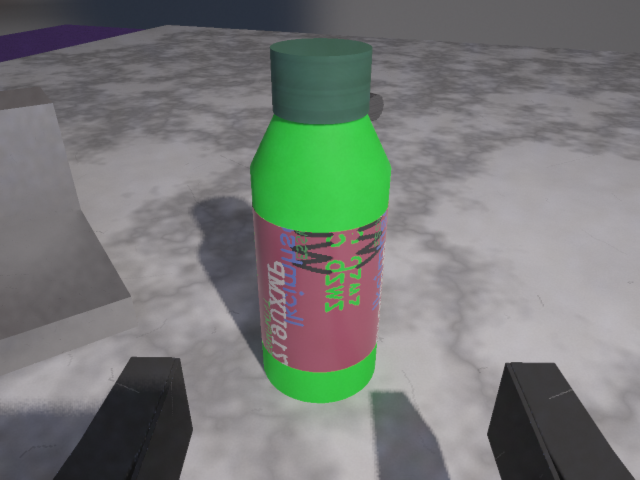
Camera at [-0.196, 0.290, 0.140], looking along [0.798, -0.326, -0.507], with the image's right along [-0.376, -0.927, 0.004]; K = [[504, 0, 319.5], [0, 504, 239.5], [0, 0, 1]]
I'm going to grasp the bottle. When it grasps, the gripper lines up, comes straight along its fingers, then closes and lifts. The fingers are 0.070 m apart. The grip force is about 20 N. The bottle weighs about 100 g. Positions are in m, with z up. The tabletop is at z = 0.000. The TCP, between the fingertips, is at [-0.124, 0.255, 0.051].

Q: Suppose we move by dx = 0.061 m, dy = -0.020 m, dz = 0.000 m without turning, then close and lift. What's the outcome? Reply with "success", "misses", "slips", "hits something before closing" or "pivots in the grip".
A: success

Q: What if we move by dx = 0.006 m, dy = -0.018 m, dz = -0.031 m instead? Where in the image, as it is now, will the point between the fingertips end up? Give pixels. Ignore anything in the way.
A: [387, 441]

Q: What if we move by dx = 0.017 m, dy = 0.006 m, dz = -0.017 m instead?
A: [293, 403]
